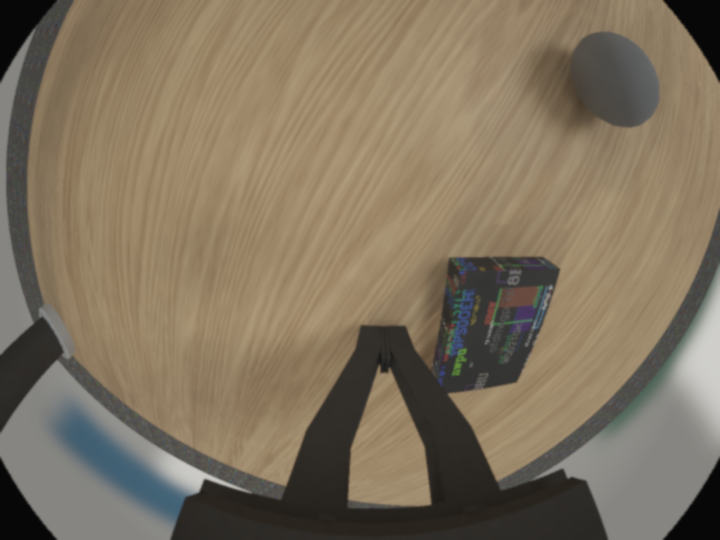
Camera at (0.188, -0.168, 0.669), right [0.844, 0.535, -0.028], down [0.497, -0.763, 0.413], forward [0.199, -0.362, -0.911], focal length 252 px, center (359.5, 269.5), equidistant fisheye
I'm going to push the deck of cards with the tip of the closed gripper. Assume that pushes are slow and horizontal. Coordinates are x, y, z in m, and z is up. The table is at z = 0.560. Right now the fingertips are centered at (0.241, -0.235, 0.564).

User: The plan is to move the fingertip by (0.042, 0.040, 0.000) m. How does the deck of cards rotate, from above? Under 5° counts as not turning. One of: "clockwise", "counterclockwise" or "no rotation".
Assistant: clockwise
